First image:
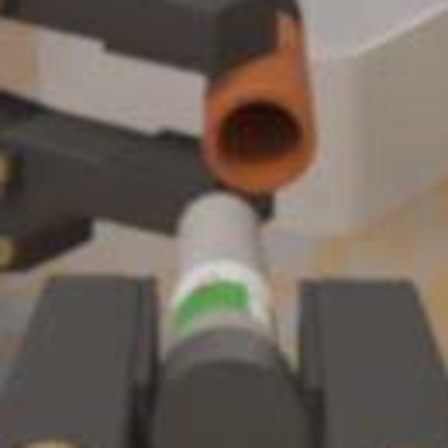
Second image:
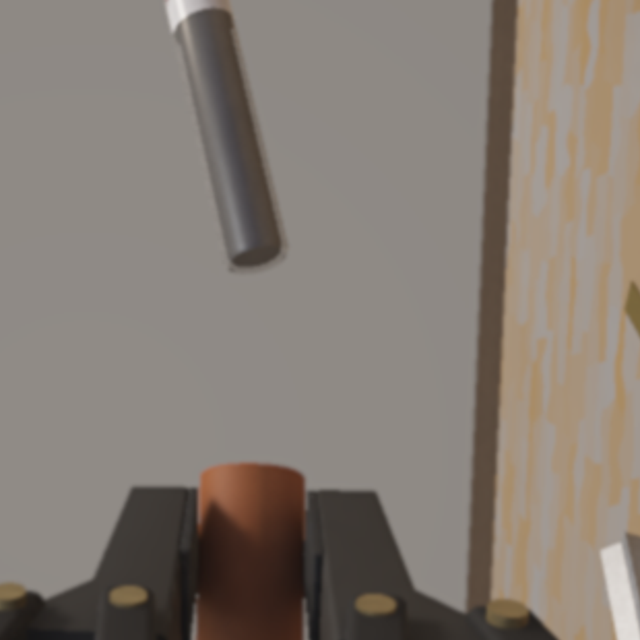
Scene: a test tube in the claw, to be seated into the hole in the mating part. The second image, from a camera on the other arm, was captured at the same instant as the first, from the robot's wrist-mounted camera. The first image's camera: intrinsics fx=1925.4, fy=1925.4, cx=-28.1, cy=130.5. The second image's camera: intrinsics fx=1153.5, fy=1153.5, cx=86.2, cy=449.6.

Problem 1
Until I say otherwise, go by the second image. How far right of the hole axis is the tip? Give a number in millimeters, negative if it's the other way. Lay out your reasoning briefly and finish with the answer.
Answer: Tip at (256,260), hole at (252,475)
Gap along the axis ≈ 35.0 mm
Pushed straight in, it lands at (253,466)
Its miss has a component of 1.2 px right
Scale that way ≈ 6.36 px/mm
Offset = 1.2 / 6.36 = 0.2 mm
=> +0.2

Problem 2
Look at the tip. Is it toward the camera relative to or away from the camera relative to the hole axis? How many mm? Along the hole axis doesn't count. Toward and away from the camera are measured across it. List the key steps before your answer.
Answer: The second image: tip at (256,260), hole at (252,475)
The first image: tip at (219,234), hole at (259,141)
Let g be the gap along the axis, d the offset away from the second image's camera, and s the offset to the right in the second image
s ≈ 0.2 mm
In the second image it looks 35.3 mm out along the axis: 0.97 g - 0.24 d = 35.3
In the first image it looks -5.6 mm across the axis (right is positive): 1.0 d - 0.05 s = -5.6
Solving: g = 35.0 mm, d = -5.6 mm
=> 5.6 mm toward
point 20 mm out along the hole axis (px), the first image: (261,191)
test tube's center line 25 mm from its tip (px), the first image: (221,272)
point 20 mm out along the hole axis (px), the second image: (254,357)
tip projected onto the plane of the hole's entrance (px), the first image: (221,142)

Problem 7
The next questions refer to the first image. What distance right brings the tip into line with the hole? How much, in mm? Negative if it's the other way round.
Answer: +5.6

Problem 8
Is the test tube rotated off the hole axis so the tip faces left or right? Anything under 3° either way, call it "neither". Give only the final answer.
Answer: neither
